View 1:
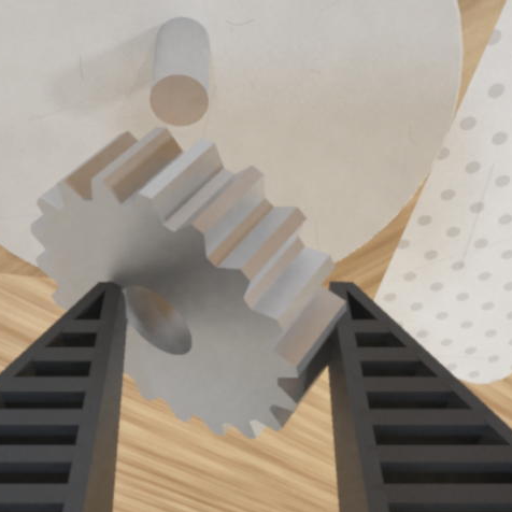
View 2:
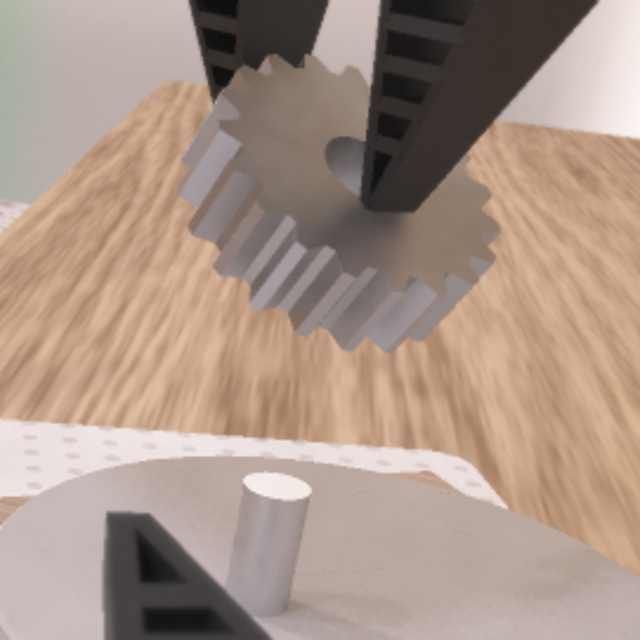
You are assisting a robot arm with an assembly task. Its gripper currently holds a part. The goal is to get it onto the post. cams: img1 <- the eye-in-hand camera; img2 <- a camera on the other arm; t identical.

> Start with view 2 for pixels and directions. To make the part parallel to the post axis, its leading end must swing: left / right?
Right

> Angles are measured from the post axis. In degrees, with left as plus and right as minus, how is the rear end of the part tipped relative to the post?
-22°

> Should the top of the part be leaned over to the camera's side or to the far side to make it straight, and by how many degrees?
To the far side, 27 degrees.

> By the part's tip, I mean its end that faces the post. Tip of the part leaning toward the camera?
No

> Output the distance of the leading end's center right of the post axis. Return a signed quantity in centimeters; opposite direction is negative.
-0.15

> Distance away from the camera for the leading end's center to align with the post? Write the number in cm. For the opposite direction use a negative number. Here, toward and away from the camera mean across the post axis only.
-0.70

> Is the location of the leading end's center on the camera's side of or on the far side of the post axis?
Far side
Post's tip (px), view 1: [179, 101]
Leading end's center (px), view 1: [208, 266]
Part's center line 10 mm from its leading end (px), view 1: [172, 303]
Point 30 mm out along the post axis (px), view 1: [173, 196]
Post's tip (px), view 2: [277, 485]
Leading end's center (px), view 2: [316, 230]
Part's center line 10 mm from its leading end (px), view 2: [348, 188]
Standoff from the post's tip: 4.37 cm
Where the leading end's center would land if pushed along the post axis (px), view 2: [271, 470]
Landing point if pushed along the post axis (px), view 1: [210, 116]

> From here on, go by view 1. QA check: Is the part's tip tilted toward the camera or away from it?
The tip is tilted 3° toward the camera.

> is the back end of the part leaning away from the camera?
yes
